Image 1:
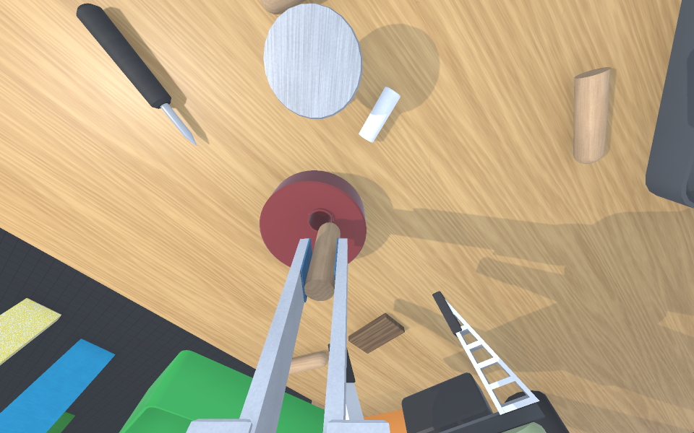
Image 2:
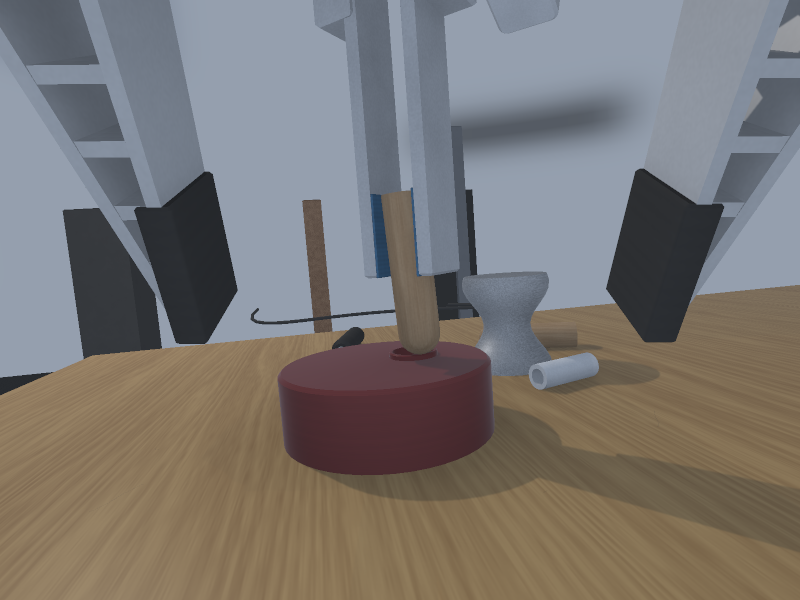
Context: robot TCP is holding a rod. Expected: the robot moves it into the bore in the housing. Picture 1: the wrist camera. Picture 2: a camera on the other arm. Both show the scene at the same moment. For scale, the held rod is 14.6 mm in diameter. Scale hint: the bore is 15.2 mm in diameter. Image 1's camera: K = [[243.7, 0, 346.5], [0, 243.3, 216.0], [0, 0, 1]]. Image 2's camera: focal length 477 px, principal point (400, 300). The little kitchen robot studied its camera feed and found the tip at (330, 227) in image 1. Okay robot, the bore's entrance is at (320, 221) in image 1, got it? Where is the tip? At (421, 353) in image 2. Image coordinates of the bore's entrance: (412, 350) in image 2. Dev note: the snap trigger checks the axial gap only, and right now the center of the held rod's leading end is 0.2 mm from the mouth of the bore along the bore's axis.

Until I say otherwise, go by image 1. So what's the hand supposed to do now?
Tilt the rod's rear end 3 degrees towards the camera, pivoting on its tip. Shift the rod 7 mm left and 3 mm towards the camera. Then guide it straight in.
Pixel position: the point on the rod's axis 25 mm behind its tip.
(326, 250)
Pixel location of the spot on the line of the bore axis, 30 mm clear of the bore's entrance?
(314, 247)
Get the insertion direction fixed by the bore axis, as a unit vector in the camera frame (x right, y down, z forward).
[0.01, -0.46, 0.89]
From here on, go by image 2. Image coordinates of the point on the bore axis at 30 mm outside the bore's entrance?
(407, 268)
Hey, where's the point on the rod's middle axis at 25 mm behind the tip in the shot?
(413, 282)
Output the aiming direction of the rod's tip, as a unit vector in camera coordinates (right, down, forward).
[0.12, 0.98, 0.13]
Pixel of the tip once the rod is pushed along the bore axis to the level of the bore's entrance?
(421, 353)
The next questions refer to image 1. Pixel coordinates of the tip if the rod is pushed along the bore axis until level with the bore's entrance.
(330, 227)
